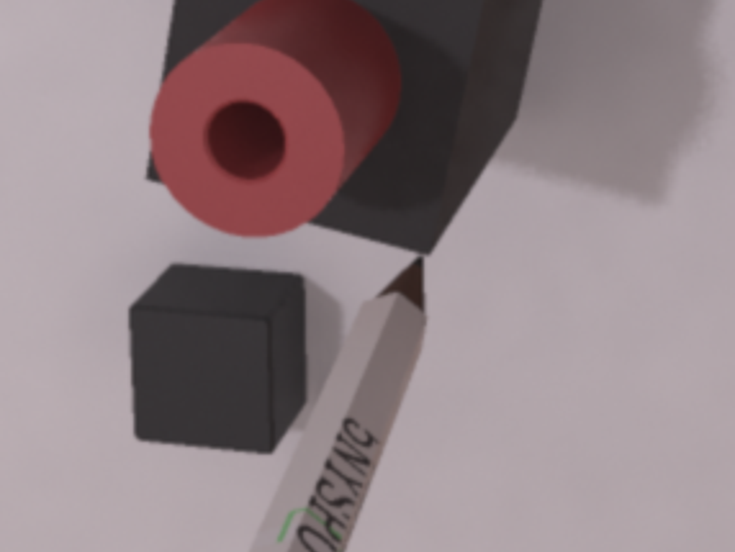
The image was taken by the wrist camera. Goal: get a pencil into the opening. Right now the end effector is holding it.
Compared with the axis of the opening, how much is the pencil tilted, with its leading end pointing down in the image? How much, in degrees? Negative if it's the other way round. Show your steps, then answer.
Leading end at [420, 258]
50 mm back along its center line: [330, 473]
If it were straight, that would be at [304, 438]
The difference has a component of 32.0 px down in the image
At about 9.69 px/mm, that's 32.0 / 9.69 = 3.3 mm
Its rear end leans asin(3.3 / 50) = 4° that way, so its leading end points up in the image
Answer: -4

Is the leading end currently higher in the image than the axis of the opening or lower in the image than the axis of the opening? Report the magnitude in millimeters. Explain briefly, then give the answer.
Leading end at [420, 258], opening at [245, 141]
Gap along the axis ≈ 3.6 mm
Pushed straight in, it lands at [427, 248]
Its miss has a component of 89.3 px down in the image
Scale that way ≈ 8.07 px/mm
Offset = 89.3 / 8.07 = 11.1 mm
Answer: 11.1 mm lower

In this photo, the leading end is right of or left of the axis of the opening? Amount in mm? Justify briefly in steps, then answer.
Leading end at [420, 258], opening at [245, 141]
Gap along the axis ≈ 3.6 mm
Pushed straight in, it lands at [427, 248]
Its miss has a component of 183.4 px right
Scale that way ≈ 8.29 px/mm
Offset = 183.4 / 8.29 = 22.1 mm
Answer: 22.1 mm right

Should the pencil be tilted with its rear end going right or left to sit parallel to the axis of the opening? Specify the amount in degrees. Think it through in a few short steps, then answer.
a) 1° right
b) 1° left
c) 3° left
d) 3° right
Leading end at [420, 258]
50 mm back along its center line: [330, 473]
If it were straight, that would be at [304, 438]
The difference has a component of 26.5 px right
At about 10.37 px/mm, that's 26.5 / 10.37 = 2.6 mm
Its rear end leans asin(2.6 / 50) = 3° that way, so its leading end points left
Answer: c

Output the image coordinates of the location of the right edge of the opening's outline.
[284, 145]

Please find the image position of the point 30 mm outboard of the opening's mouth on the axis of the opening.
[161, 223]

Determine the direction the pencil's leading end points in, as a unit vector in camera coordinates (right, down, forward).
[0.23, -0.36, 0.91]
